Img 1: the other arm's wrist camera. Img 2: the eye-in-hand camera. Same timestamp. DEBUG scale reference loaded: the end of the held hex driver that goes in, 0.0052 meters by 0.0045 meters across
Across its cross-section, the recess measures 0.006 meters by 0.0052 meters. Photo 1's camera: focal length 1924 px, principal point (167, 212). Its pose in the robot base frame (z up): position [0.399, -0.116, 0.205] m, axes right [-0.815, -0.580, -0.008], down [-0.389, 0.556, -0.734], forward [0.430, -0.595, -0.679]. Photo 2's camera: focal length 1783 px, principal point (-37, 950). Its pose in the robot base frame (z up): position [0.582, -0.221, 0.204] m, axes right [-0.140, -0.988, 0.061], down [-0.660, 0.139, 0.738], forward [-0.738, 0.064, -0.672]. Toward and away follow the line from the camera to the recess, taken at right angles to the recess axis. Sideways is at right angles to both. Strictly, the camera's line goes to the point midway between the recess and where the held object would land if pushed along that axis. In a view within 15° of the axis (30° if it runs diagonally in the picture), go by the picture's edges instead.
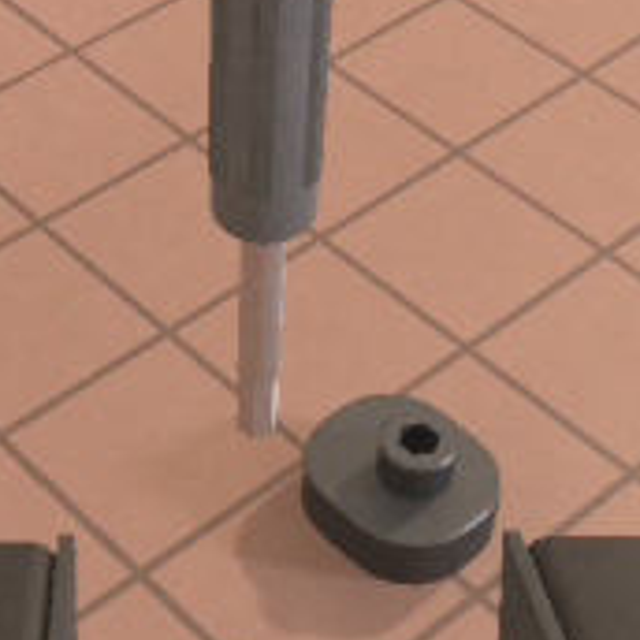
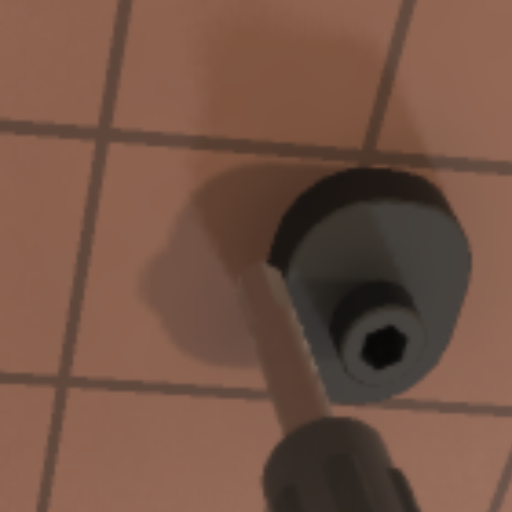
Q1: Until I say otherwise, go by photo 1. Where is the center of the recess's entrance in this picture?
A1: (418, 439)
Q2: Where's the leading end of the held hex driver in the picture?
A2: (256, 425)
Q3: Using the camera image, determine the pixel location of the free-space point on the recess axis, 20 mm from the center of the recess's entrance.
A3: (432, 332)
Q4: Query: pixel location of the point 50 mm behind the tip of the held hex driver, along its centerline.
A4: (267, 118)
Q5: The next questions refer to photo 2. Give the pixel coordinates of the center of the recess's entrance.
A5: (383, 347)
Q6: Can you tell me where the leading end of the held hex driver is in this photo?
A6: (257, 281)
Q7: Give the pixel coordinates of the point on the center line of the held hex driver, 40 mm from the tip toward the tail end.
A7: (331, 490)
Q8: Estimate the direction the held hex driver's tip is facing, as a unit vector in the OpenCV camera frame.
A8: [-0.06, -0.74, 0.67]
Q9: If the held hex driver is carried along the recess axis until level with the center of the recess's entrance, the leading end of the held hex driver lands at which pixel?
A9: (245, 248)
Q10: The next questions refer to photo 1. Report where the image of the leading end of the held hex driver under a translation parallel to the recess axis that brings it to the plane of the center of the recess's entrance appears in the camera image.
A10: (254, 465)
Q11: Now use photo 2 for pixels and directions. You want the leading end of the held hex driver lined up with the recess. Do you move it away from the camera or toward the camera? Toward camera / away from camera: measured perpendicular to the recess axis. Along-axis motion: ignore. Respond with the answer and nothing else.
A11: Away
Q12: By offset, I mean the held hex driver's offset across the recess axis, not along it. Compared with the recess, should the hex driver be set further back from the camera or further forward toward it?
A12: Further back
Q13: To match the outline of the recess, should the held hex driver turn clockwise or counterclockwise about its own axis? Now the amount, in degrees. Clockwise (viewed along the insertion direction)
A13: Clockwise, 8 degrees
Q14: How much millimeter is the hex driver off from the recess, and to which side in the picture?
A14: 10 mm to the left
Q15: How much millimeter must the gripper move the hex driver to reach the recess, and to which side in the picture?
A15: 10 mm to the right
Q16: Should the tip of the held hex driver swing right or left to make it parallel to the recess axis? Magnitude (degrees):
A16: 0 degrees
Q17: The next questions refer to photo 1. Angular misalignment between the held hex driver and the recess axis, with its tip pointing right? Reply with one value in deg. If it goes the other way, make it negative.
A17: 0
